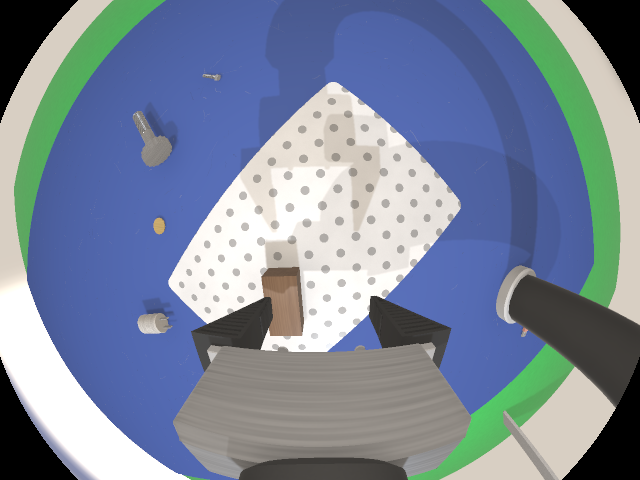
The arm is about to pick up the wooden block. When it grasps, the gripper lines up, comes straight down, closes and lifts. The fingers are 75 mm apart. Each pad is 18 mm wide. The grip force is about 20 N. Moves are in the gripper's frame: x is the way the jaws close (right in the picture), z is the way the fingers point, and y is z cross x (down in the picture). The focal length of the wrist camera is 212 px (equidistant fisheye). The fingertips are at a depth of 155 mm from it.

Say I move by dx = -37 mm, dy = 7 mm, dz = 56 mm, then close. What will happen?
It's held firmly, and lifts cleanly.

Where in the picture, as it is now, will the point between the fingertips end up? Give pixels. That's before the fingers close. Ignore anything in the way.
[284, 289]

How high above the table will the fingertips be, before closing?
9 mm
